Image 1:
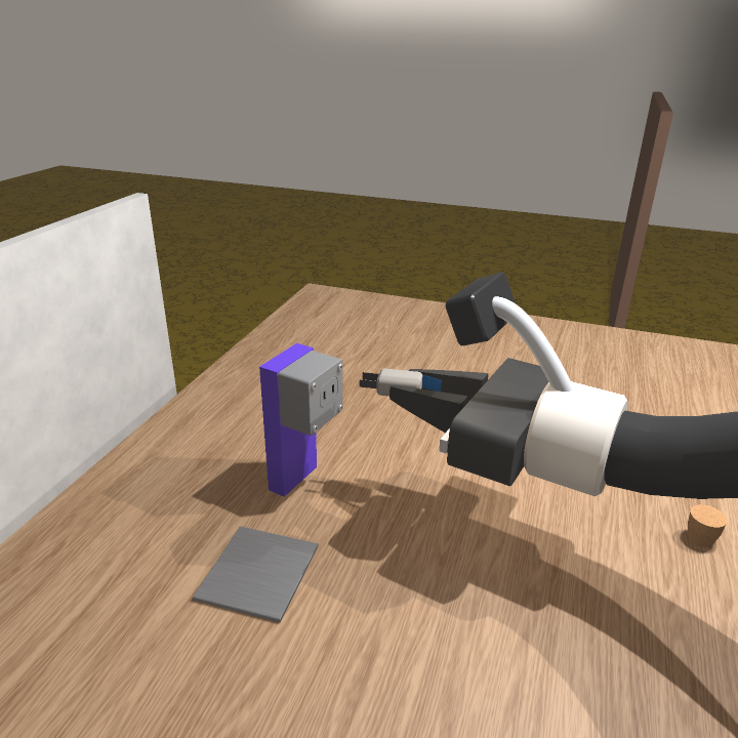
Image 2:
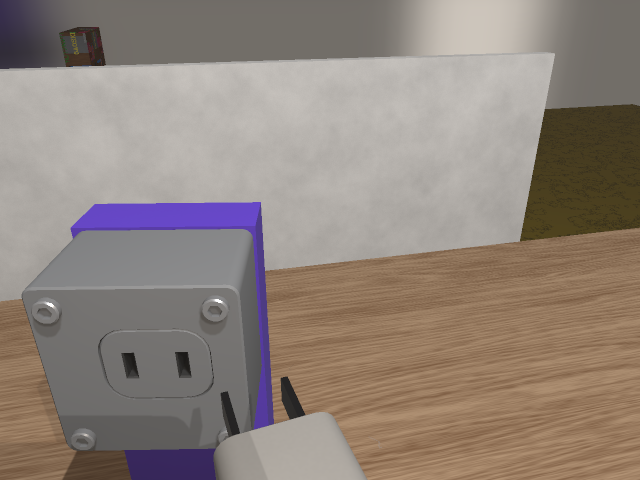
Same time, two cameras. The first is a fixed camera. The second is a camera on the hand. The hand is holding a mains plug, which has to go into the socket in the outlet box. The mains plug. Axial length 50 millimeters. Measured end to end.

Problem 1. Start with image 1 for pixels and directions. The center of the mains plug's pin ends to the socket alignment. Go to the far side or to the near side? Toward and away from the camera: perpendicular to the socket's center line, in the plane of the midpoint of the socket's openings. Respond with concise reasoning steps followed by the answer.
Image 1: tip at [360, 379], socket at [328, 392]
Image 2: tip at [255, 394], socket at [156, 365]
Let g be the gap along the axis, d the offset away from image 1's camera, and s the offset downward in image 1
s ≈ -18.1 mm
In image 1 it looks 22.0 mm out along the axis: 0.87 g + 0.48 d + 0.01 s = 22.0
In image 2 it looks 21.0 mm across the axis (right is positive): 0.99 d - 0.17 s = 21.0
Solving: g = 15.5 mm, d = 18.1 mm
So: near side

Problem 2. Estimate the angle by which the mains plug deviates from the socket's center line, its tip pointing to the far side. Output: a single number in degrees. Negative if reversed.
-16

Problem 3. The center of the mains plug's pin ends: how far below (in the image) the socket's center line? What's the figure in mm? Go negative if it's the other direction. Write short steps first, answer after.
Tip at [360, 379], socket at [328, 392]
Gap along the axis ≈ 15.2 mm
Pushed straight in, it lands at [345, 374]
Its miss has a component of 21.7 px toward the top of the picture
Scale that way ≈ 1.2 px/mm
Offset = 21.7 / 1.2 = 18.1 mm
So: -18.1

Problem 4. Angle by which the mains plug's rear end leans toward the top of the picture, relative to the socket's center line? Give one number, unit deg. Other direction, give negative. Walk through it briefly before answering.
Tip at [360, 379]
50 mm back along its center line: [420, 385]
If it were straight, that would be at [414, 396]
The difference has a component of 12.2 px toward the top of the picture
At about 1.23 px/mm, that's 12.2 / 1.23 = 9.9 mm
Its rear end leans asin(9.9 / 50) = 11° that way, so its tip points toward the bottom of the picture
So: 11
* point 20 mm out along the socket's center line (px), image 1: [349, 399]
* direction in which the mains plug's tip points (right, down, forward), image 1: [-0.98, -0.10, 0.17]
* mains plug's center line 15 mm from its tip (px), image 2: [274, 448]
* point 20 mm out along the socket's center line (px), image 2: [130, 430]
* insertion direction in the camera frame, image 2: [-0.02, -0.44, 0.90]
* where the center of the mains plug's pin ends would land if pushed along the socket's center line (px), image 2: [261, 349]
